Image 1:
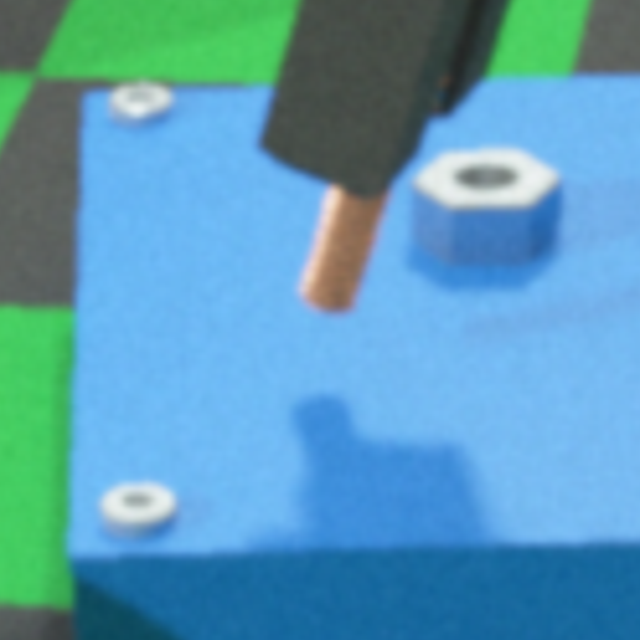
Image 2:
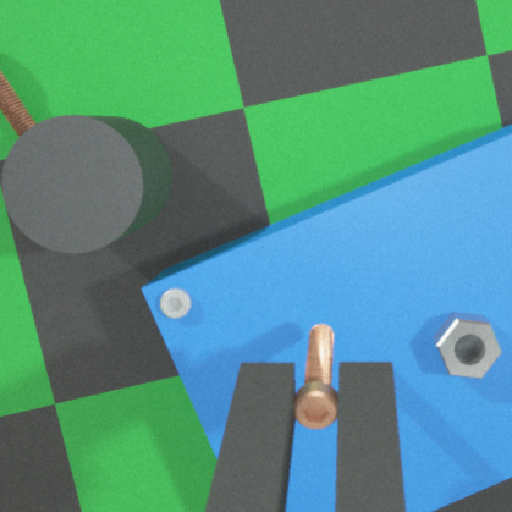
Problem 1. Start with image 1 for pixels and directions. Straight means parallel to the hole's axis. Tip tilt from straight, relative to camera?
6° away from the camera.
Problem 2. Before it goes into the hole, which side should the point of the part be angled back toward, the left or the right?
It should be angled back toward the right.
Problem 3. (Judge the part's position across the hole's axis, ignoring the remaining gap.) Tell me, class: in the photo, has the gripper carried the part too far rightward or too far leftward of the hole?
It has carried it too far leftward.
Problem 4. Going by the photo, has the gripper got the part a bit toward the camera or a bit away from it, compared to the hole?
A bit toward the camera, 27 mm.
